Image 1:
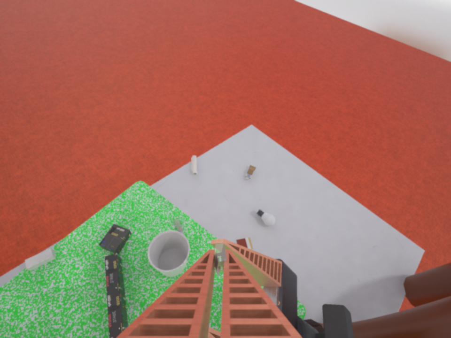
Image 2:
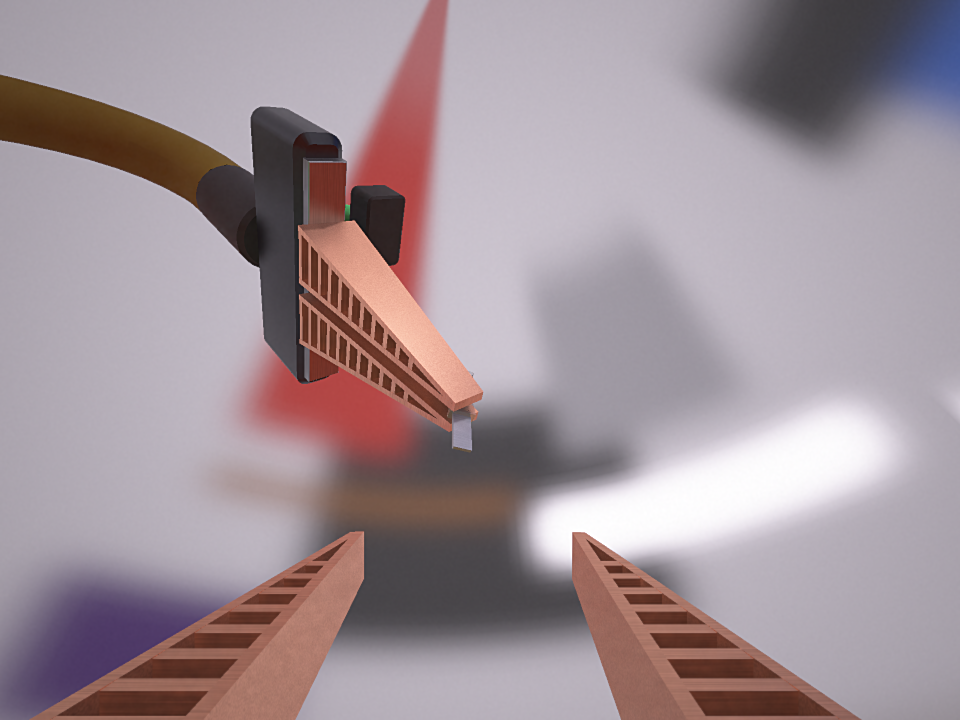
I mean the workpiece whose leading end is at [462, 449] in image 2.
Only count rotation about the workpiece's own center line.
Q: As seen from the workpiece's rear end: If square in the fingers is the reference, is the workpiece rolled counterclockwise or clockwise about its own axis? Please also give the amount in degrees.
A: counterclockwise, 11°
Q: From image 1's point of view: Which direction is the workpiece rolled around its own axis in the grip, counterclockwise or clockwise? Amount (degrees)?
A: counterclockwise, 11°
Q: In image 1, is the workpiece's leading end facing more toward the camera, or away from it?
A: away
